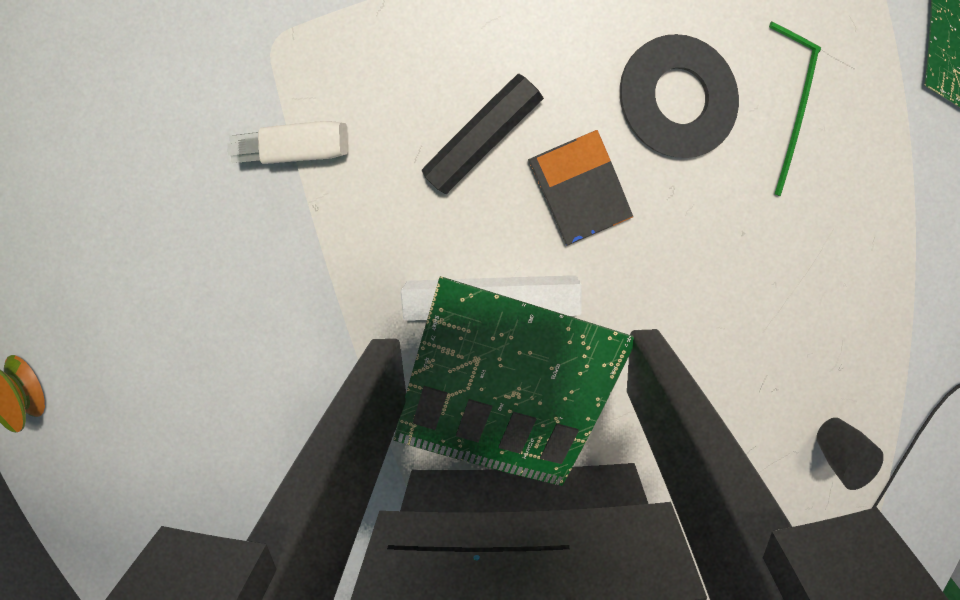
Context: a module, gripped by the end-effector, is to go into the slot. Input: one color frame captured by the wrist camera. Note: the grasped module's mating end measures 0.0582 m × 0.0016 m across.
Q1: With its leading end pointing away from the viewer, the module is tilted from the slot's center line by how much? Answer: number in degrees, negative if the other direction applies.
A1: 7
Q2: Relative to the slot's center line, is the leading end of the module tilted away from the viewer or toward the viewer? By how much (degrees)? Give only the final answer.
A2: Away, 7 degrees
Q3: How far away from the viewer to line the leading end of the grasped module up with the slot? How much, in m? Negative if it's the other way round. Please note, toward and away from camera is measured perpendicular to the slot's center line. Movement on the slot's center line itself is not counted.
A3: -0.0189
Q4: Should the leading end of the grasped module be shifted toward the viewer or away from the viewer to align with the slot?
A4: Toward
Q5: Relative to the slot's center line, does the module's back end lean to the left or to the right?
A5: Right
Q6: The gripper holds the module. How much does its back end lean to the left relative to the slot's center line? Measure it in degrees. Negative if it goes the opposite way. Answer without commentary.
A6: -20
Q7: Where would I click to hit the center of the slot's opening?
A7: (477, 549)
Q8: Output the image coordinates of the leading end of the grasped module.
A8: (479, 464)
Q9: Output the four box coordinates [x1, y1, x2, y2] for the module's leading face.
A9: [395, 438, 559, 485]
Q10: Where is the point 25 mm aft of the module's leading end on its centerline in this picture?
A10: (503, 404)
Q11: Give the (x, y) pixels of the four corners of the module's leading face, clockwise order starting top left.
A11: (396, 438), (559, 482), (559, 485), (395, 441)
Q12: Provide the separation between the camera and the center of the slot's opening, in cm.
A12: 16.9 cm
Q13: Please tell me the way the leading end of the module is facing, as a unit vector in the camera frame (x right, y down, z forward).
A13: [-0.29, 0.88, 0.38]
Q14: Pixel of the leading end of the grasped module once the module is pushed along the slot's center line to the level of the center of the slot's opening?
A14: (482, 511)
